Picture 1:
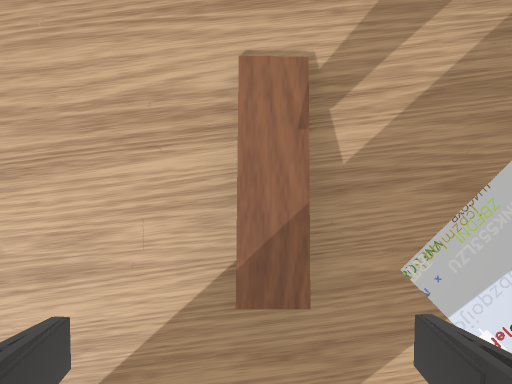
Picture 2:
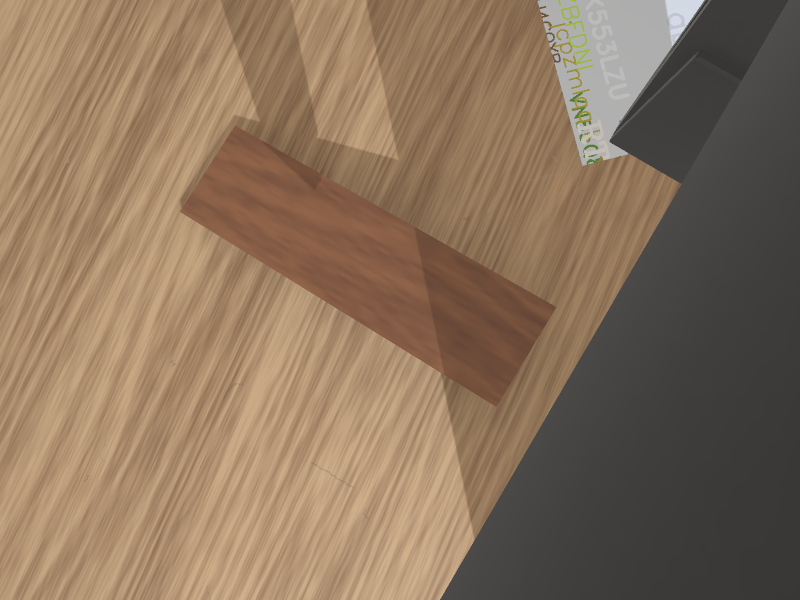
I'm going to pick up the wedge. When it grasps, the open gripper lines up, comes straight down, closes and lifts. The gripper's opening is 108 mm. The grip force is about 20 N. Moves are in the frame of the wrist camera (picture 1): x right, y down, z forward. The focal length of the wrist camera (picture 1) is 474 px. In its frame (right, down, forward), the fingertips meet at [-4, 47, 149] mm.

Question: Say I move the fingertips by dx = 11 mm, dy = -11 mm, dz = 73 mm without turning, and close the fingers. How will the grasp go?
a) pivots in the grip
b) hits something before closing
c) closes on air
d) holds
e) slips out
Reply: d

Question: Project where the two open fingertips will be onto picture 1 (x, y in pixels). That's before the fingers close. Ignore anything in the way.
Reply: [155, 268] and [385, 267]

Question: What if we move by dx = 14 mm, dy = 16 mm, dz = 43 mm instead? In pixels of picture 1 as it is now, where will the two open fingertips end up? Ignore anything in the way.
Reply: [147, 347] and [412, 345]
